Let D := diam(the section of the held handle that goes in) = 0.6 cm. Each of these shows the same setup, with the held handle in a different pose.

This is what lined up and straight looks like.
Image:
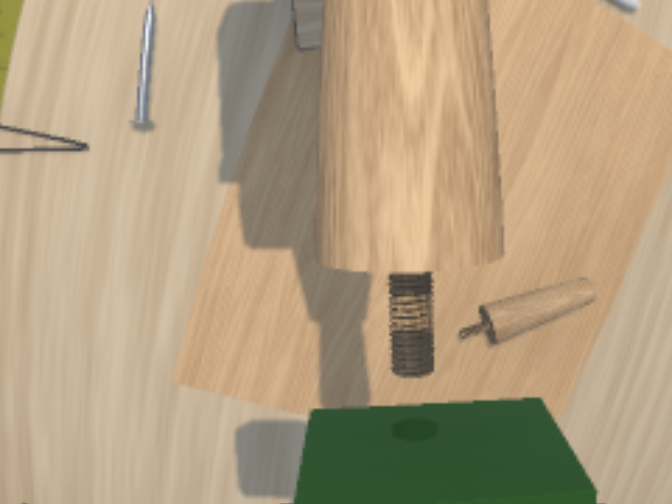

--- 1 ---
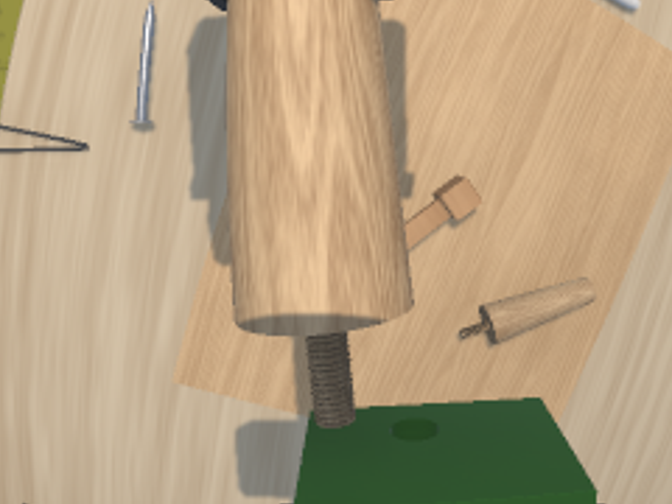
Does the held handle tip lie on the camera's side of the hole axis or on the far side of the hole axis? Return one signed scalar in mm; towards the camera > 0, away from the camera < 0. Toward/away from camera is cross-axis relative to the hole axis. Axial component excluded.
-1.7
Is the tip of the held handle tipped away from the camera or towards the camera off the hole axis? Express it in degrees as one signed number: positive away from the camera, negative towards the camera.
-1
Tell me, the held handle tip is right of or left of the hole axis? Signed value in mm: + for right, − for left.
-11.0
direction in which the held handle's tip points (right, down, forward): [0.04, 0.93, 0.36]

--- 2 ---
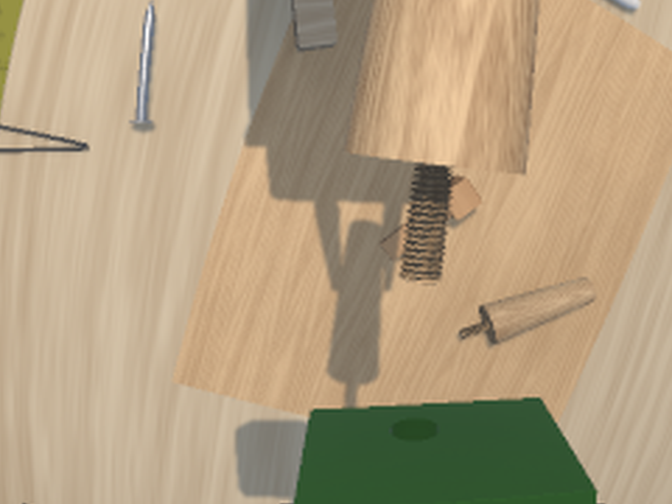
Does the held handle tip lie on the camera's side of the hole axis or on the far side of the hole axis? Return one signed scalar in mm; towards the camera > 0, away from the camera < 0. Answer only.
-4.6
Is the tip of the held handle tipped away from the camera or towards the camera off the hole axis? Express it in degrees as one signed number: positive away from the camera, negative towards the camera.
-1
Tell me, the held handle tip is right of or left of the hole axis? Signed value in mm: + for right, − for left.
1.2
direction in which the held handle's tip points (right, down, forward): [-0.13, 0.93, 0.35]

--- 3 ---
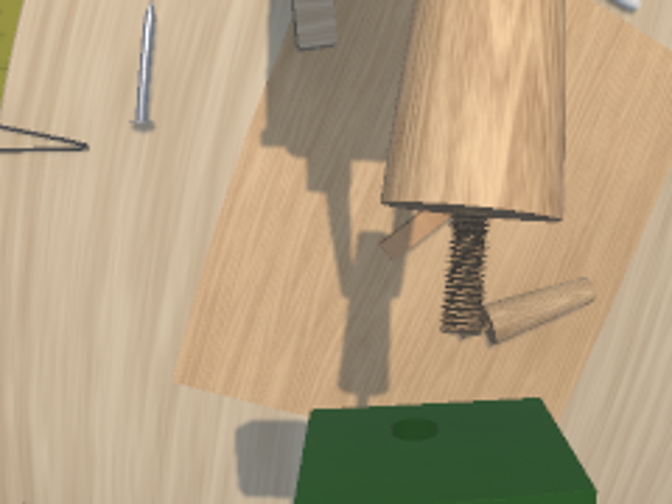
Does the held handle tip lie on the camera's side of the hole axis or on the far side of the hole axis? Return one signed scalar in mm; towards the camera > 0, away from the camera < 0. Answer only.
-0.7
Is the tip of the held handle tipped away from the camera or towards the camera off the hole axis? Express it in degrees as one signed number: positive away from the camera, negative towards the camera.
-10
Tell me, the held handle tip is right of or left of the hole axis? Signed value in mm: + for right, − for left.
6.4
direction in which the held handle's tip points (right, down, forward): [-0.09, 0.98, 0.20]

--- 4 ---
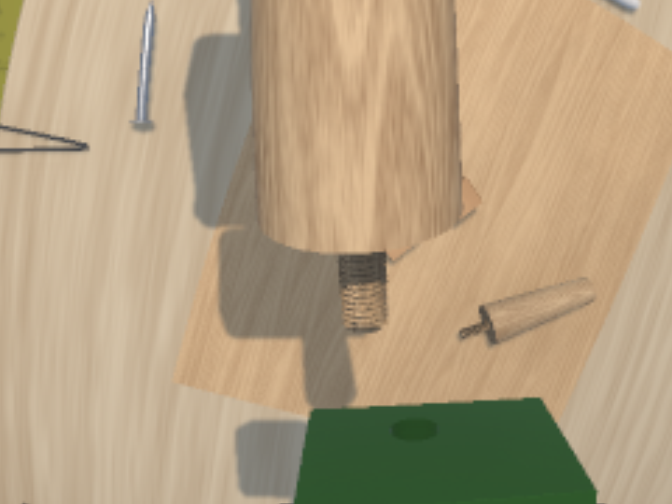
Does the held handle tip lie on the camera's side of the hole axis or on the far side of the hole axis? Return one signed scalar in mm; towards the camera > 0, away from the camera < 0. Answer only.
0.9
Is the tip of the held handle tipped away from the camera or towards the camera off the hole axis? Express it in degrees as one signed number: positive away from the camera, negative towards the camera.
17
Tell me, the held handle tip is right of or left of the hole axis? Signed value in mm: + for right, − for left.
-6.0
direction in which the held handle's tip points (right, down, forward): [-0.02, 0.78, 0.62]

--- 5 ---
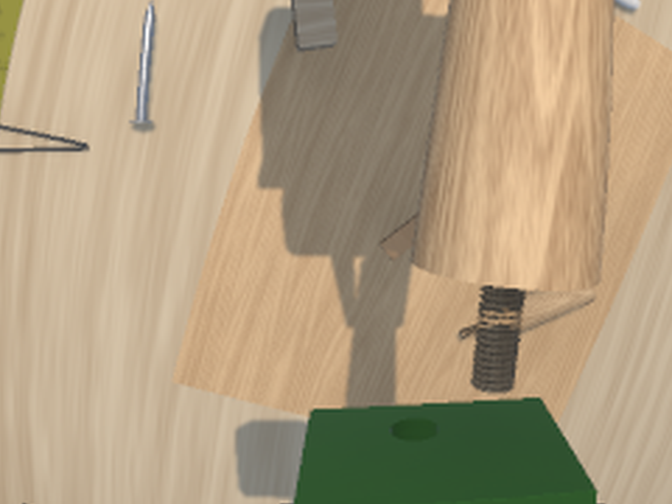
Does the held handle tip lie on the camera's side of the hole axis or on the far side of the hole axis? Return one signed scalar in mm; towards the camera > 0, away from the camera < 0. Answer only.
1.5
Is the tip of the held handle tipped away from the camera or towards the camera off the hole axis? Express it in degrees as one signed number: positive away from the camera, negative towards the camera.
-1
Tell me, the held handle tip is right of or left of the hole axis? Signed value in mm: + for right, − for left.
10.5
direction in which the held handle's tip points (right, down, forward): [-0.08, 0.93, 0.36]

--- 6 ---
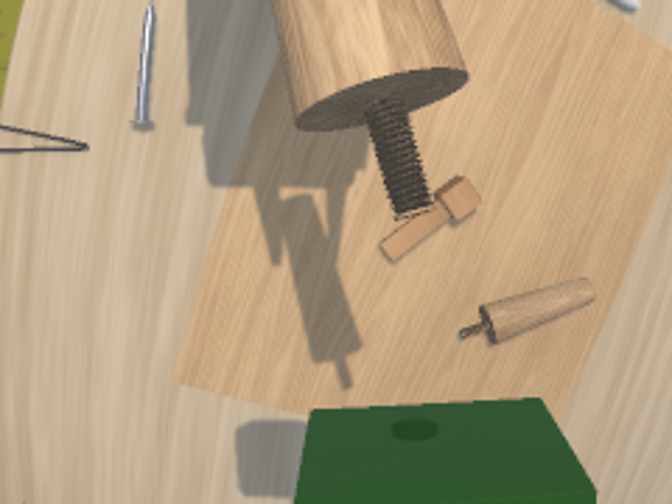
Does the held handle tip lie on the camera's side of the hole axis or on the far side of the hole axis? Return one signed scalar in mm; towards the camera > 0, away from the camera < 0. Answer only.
-4.2
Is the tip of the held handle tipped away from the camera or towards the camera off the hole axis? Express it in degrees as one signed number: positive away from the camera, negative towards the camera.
-11
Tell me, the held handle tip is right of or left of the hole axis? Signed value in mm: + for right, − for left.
0.7
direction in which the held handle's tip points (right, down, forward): [0.27, 0.94, 0.19]

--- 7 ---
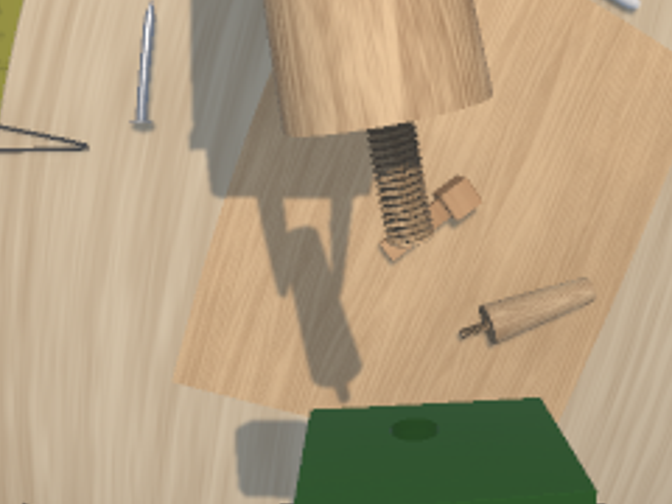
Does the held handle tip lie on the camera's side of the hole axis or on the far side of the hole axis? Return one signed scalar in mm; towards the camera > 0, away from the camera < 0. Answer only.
3.5
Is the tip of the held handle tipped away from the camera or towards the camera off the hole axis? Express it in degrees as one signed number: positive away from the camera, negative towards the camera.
10
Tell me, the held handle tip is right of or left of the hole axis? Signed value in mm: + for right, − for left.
0.2
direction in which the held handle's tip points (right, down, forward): [0.15, 0.83, 0.53]
